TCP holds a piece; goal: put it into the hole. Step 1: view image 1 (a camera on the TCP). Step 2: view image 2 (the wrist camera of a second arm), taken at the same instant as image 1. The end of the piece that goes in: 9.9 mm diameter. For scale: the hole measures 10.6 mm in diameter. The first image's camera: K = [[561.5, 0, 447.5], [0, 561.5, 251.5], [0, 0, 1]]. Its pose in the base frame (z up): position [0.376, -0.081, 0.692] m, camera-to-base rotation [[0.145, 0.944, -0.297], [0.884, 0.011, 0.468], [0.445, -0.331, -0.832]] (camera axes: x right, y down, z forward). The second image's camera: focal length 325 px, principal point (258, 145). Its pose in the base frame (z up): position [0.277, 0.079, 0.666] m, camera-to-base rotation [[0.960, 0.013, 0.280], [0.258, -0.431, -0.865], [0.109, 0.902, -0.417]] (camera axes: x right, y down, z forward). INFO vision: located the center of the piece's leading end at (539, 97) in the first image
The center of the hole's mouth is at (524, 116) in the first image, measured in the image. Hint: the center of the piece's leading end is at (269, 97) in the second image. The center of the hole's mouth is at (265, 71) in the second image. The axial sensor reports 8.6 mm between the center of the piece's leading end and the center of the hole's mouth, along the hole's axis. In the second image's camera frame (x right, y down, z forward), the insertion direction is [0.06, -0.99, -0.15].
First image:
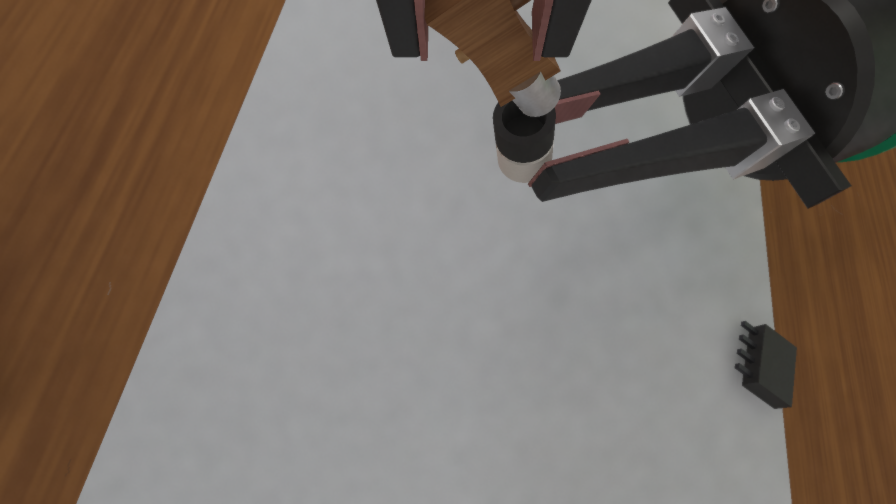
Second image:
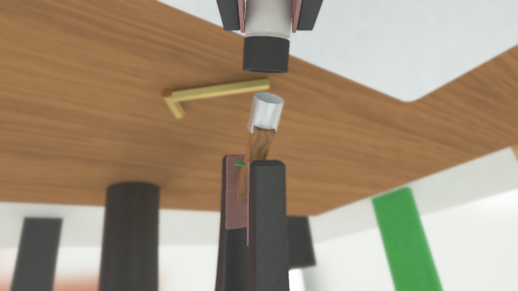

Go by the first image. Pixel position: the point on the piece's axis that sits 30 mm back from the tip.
(479, 16)
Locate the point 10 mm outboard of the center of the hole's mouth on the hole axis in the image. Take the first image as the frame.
(523, 93)
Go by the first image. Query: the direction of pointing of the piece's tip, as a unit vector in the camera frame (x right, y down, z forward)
[0.49, 0.25, 0.83]
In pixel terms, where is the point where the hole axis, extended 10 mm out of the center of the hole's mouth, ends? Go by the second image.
(263, 101)
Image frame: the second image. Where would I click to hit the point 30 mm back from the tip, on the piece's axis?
(250, 173)
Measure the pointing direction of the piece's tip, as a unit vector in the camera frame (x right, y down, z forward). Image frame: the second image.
[0.21, -0.86, -0.47]
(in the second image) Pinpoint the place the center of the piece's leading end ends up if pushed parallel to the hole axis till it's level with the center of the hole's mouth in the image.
(270, 70)
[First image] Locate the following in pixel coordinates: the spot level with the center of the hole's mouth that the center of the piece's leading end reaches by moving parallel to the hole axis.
(539, 116)
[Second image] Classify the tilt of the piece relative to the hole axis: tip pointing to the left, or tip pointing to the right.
Right
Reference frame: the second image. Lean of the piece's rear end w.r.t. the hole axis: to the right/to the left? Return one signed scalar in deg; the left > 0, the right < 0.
9
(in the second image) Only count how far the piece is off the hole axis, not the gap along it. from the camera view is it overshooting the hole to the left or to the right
to the right
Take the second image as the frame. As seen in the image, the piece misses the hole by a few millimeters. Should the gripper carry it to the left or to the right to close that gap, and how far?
To the left, 1.9 mm
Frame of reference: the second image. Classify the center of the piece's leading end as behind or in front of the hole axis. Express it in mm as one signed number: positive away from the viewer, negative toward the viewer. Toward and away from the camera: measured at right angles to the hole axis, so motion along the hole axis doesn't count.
-3.1
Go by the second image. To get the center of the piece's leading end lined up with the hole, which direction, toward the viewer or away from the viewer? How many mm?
Away, 3.1 mm
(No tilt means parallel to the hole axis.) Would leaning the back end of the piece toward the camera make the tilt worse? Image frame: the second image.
No
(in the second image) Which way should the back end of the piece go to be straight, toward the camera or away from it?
Toward the camera, by 20°.
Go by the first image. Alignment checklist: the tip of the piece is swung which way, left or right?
right
